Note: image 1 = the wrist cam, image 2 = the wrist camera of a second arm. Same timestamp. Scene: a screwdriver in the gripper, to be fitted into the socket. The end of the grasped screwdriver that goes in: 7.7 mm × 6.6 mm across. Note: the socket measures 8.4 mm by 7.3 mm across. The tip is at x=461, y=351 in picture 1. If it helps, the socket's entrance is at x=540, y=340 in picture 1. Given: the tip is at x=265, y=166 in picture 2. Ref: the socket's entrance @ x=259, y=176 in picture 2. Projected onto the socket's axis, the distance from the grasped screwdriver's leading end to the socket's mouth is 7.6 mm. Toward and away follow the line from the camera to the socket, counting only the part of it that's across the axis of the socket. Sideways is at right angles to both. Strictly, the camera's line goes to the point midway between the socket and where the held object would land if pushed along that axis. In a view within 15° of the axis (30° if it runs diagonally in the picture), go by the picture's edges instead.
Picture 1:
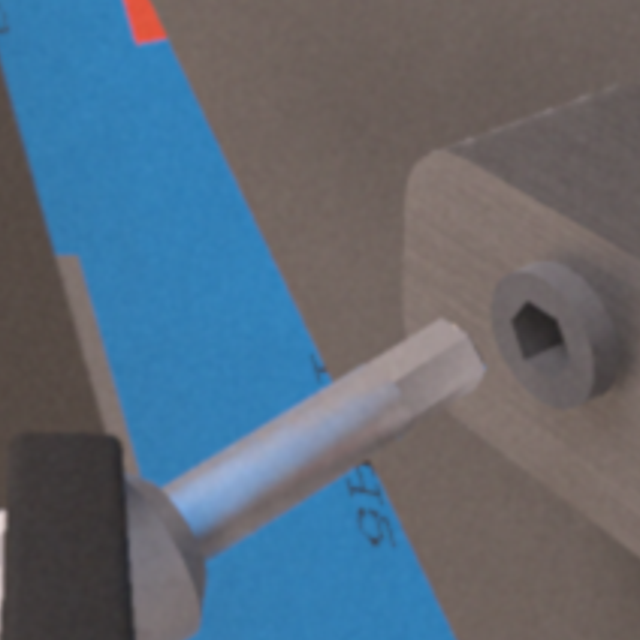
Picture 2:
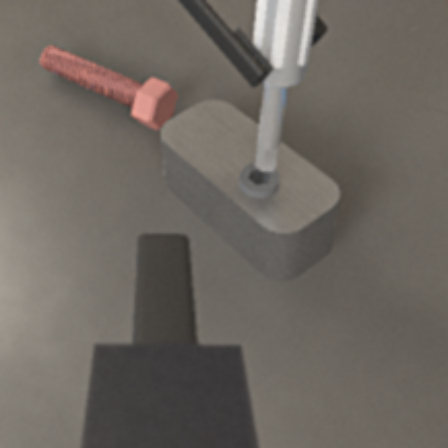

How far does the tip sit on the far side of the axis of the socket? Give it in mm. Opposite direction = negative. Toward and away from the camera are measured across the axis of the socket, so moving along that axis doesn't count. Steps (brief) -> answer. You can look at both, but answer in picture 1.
Picture 1: tip at x=461, y=351, socket at x=540, y=340
Picture 2: tip at x=265, y=166, socket at x=259, y=176
Let g be the gap along the axis, d the offset away from picture 1's camera, and s the offset downward in picture 1
s ≈ -2.1 mm
In picture 1 it looks 7.3 mm out along the axis: 0.81 g + 0.59 d = 7.3
In picture 2 it looks 2.0 mm across the axis (right is positive): 1.0 d + 0.04 s = 2.0
Solving: g = 7.5 mm, d = 2.1 mm
=> 2.1
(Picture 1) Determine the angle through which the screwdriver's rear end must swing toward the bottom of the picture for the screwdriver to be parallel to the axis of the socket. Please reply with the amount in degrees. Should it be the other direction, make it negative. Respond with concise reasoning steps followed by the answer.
Tip at x=461, y=351
30 mm back along its center line: x=218, y=503
If it were straight, that would be at x=208, y=461
The difference has a component of 43.1 px toward the bottom of the picture
At about 11.36 px/mm, that's 43.1 / 11.36 = 3.8 mm
Its rear end leans asin(3.8 / 30) = 7° that way, so its tip points toward the top of the picture
=> -7
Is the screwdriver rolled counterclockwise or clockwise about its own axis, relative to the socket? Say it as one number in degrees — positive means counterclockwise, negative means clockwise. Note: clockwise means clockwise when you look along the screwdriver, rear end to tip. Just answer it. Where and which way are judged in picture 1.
2
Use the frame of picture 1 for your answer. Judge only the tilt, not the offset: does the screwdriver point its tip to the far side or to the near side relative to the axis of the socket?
near side
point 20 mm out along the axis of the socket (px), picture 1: x=381, y=410
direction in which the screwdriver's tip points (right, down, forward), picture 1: [0.83, -0.39, 0.40]
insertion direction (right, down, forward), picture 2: [0.07, 0.74, 0.67]
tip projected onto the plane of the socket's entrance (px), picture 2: x=265, y=181
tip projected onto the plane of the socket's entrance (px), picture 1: x=519, y=326
